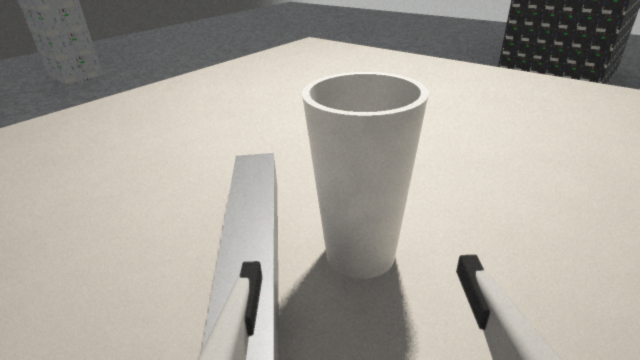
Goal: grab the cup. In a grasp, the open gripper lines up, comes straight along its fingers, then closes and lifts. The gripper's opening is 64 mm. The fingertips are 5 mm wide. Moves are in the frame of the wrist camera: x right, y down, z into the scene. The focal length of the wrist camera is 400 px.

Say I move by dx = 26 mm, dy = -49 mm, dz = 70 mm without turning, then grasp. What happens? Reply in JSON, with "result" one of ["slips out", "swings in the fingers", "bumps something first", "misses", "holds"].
{"result": "bumps something first"}

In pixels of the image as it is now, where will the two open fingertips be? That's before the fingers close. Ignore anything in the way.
[333, 141] and [461, 137]

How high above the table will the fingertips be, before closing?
82 mm
